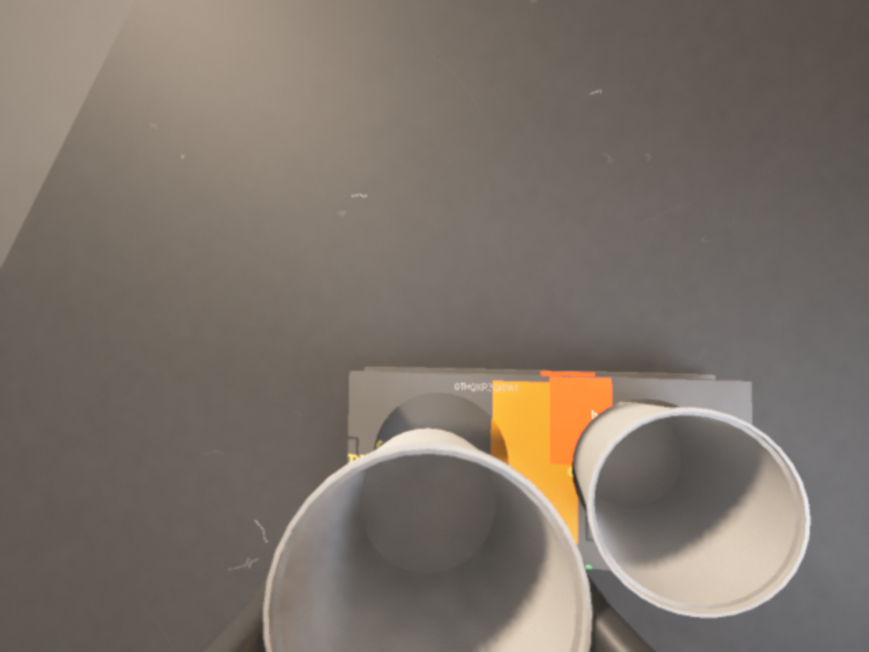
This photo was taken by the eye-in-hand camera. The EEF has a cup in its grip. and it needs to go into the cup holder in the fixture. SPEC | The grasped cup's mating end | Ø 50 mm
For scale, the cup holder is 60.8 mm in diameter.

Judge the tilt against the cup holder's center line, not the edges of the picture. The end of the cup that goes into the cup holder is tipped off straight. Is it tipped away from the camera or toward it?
away
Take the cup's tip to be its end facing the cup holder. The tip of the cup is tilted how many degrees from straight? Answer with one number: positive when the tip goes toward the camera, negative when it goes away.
-5°
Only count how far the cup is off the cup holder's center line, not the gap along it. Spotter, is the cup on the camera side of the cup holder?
No
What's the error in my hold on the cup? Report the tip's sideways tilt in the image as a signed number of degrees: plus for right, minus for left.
-6°
